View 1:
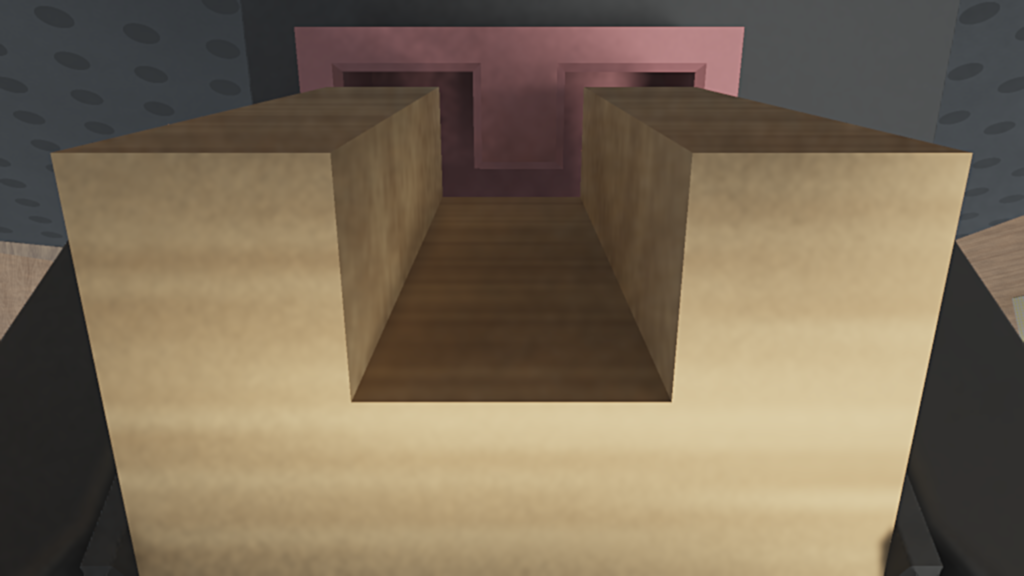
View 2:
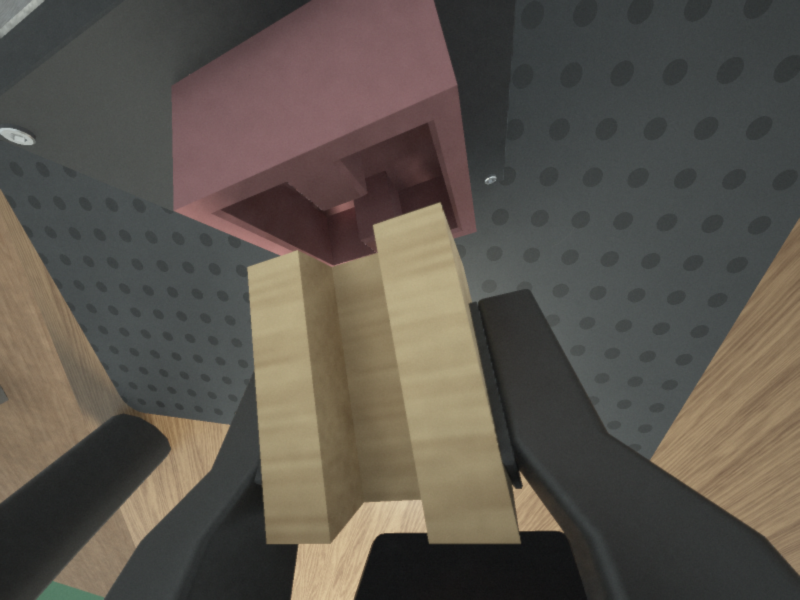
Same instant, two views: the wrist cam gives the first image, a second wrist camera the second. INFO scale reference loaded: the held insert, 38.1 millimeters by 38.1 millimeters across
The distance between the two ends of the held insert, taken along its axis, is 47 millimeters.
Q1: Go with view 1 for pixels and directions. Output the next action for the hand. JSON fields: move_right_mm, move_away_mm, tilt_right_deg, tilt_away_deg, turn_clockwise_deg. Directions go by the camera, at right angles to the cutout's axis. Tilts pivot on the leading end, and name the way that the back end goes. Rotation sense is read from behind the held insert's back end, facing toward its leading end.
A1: {"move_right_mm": 0.9, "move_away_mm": 0.9, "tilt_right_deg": 0, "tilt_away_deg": 0, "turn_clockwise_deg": 0}
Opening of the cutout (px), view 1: (518, 244)
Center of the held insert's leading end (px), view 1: (511, 262)
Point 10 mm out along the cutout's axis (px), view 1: (519, 267)
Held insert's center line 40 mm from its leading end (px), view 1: (511, 462)
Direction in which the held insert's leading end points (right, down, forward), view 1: [0.00, -0.33, 0.95]
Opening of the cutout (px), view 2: (363, 223)
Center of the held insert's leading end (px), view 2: (376, 266)
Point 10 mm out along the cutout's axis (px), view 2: (370, 262)
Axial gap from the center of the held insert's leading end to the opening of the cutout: 11.1 mm
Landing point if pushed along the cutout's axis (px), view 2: (368, 224)
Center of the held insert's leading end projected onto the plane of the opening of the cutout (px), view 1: (511, 237)
